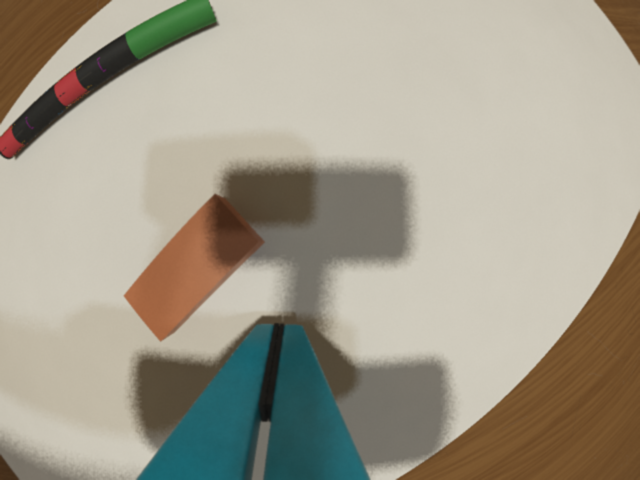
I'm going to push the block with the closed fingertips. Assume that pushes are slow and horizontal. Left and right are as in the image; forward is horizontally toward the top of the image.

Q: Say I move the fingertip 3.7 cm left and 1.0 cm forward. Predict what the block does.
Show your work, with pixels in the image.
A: The push goes from (280, 331) to (179, 299).
In the image, it goes mostly left.
The center of mass is at (190, 269).
The push's line passes below the center of mass.
Pushing left, below the center of mass, turns it clockwise.
Answer: It slides, and turns clockwise by about 25° (seen from above).
